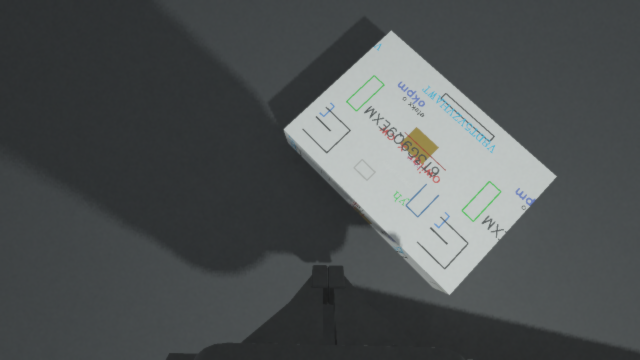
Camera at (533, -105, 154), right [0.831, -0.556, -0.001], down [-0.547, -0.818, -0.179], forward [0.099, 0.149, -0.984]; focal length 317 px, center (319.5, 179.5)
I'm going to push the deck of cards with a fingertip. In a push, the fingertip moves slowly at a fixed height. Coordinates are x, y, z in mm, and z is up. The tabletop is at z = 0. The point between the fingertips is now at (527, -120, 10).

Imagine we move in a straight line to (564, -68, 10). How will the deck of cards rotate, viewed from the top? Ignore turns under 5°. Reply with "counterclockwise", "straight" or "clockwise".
clockwise
